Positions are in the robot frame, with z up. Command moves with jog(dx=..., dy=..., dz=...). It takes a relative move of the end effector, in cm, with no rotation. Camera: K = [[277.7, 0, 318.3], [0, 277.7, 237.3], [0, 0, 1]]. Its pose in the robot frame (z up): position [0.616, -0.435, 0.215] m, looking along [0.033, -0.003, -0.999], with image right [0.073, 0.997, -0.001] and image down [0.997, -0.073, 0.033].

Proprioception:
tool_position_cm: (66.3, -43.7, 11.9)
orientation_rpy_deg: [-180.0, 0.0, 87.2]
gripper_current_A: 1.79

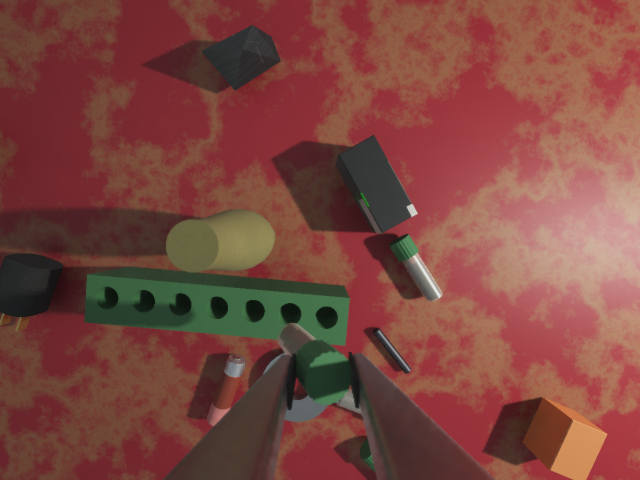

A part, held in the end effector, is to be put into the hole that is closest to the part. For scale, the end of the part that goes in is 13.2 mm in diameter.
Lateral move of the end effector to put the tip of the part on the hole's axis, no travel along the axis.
jog(dx=0.2, dy=-0.5, dz=0.0)
